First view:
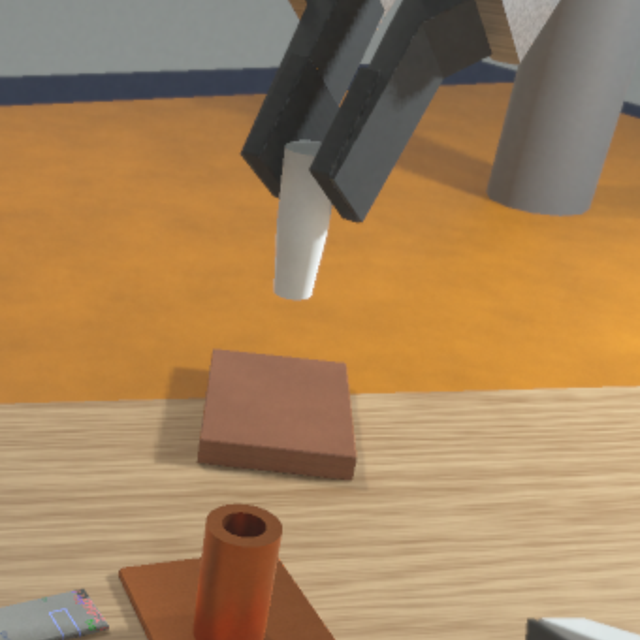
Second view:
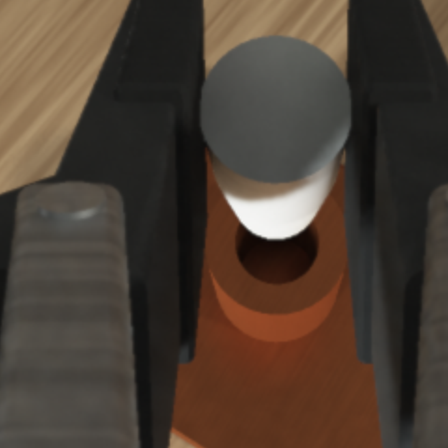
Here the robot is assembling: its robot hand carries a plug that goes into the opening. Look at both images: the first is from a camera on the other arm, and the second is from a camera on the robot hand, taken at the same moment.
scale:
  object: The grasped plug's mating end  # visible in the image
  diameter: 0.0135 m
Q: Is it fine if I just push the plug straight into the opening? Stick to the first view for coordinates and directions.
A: Not yet. Move the plug 3.6 mm to the left and 5.6 mm toward the viewer. Then slide it straight in.
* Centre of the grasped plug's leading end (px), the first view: (292, 292)
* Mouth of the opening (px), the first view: (244, 524)
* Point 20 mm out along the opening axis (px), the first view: (252, 469)
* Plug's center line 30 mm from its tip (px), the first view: (309, 180)
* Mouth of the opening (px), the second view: (277, 242)
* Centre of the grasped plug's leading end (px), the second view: (276, 195)
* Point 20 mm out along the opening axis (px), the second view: (277, 220)
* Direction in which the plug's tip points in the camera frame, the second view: [0.00, 0.30, 0.96]
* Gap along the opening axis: 73.0 mm
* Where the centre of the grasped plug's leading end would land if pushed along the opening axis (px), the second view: (276, 282)
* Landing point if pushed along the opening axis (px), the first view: (257, 516)
